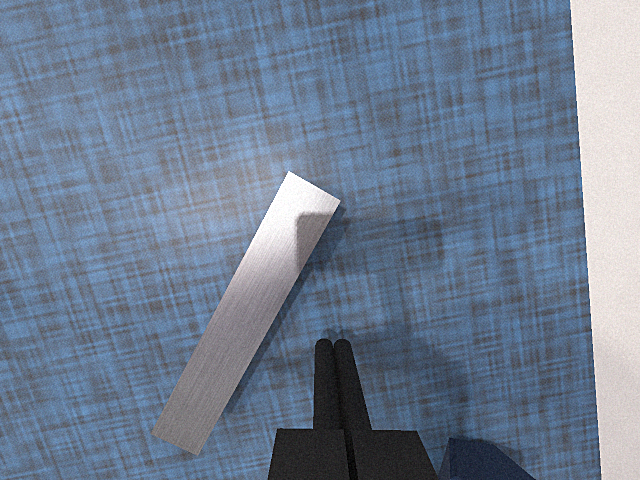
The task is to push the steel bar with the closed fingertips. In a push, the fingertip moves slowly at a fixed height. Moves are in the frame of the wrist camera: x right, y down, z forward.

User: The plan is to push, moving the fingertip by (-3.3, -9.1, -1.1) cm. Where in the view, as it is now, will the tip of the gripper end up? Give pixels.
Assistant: (271, 192)

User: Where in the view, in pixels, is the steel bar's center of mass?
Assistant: (248, 312)

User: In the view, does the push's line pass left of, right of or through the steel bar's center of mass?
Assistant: Right of it

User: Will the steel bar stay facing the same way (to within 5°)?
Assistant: No

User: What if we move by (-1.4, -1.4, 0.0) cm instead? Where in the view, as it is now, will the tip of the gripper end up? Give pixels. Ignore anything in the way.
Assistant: (308, 328)

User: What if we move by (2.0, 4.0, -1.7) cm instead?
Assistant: (375, 449)

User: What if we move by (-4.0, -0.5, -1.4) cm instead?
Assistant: (256, 358)

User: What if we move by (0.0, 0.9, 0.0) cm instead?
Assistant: (332, 368)

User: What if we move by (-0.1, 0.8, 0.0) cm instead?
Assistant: (331, 365)
